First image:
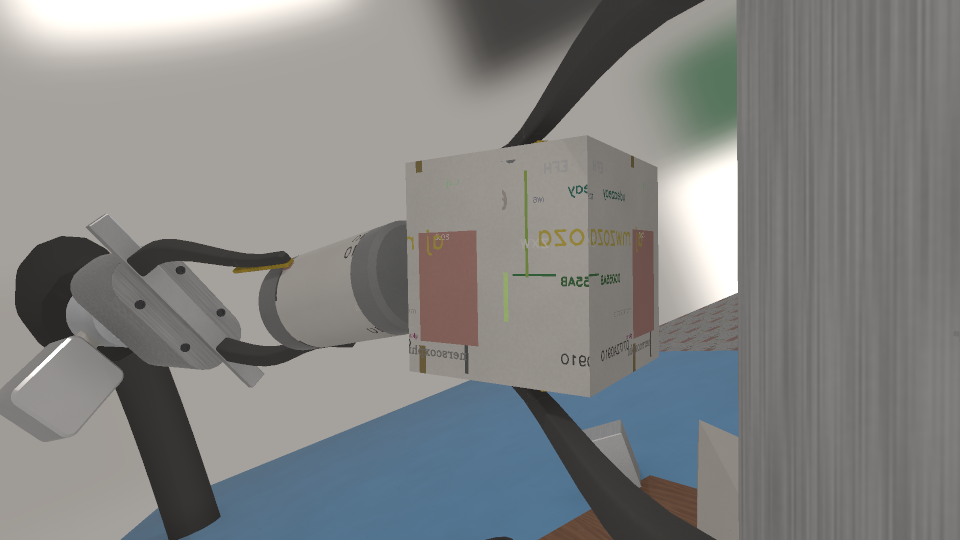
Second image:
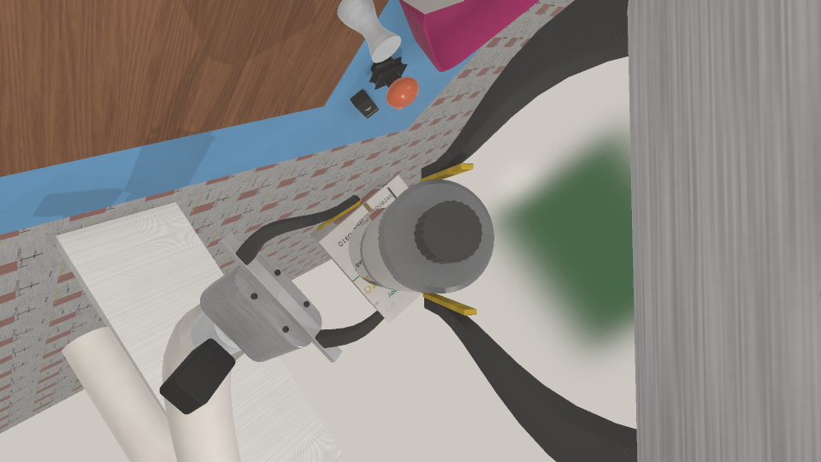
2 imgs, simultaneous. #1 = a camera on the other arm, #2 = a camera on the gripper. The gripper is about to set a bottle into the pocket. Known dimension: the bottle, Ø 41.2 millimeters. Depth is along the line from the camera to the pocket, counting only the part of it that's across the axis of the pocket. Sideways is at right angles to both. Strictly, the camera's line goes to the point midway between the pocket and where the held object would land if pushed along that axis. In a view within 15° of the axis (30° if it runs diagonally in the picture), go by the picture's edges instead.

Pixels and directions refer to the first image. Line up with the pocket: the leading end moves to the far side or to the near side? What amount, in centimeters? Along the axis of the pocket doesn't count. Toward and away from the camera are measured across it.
0.08 cm to the near side
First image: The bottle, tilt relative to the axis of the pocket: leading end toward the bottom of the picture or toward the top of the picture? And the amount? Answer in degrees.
10.5 degrees up
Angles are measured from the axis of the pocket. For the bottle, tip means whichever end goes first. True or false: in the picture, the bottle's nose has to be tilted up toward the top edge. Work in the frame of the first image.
False
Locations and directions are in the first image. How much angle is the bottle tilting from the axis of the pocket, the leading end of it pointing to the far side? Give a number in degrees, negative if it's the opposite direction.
-4.3
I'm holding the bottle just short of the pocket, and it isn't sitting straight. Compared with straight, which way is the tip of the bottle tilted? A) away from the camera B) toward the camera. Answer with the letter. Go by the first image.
B
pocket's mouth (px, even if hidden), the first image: x=462, y=274
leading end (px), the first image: x=416, y=274
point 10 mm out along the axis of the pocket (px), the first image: x=438, y=274
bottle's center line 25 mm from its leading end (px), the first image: x=371, y=286
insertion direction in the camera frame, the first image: [0.83, 0.00, -0.56]
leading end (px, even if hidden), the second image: x=399, y=250
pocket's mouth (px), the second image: x=388, y=247
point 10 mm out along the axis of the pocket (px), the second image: x=393, y=249
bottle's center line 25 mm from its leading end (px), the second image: x=410, y=246
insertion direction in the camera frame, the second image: [-0.29, -0.07, 0.95]
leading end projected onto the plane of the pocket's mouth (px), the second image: x=389, y=246
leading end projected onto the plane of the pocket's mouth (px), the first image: x=463, y=275
